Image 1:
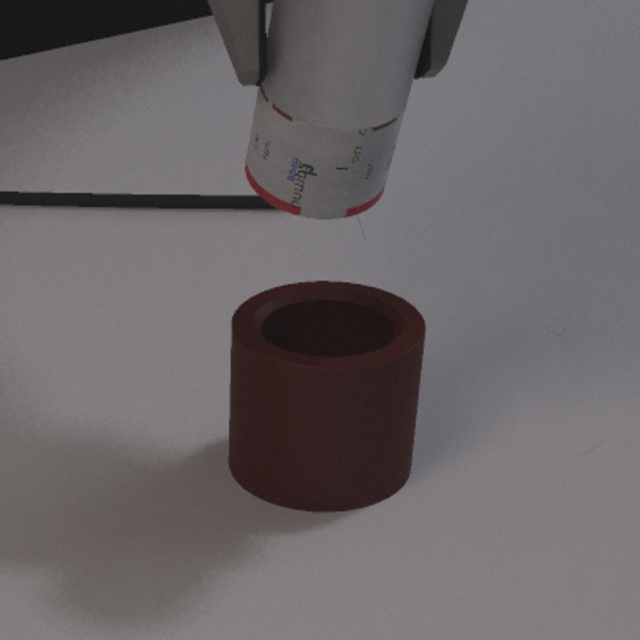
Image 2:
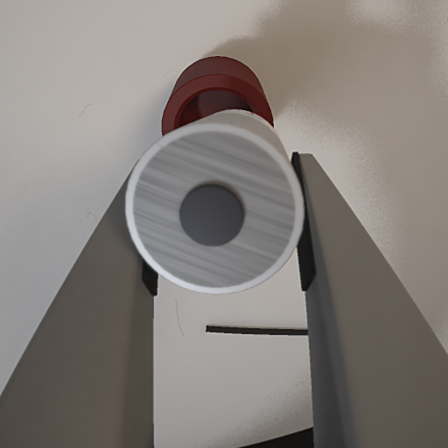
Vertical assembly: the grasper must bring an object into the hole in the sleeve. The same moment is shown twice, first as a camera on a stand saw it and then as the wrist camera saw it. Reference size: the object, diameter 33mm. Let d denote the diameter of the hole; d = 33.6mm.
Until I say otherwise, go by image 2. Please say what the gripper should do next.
Swing the object's back end 5 degrees right and 16 degrees away from the camera, pivoting on its leading end. Move the object 6.0 mm left and 4.6 mm away from the camera. Then slide it straight in.
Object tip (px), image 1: (314, 175)
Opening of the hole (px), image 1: (327, 321)
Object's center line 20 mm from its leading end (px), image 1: (330, 101)
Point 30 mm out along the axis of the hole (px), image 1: (335, 208)
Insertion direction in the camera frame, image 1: [0.04, 0.80, 0.60]
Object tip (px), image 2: (234, 159)
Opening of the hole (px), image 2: (217, 129)
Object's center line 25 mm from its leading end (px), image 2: (228, 174)
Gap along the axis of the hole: 40.4 mm
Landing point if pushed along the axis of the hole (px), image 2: (231, 118)
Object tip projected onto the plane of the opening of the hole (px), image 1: (306, 331)
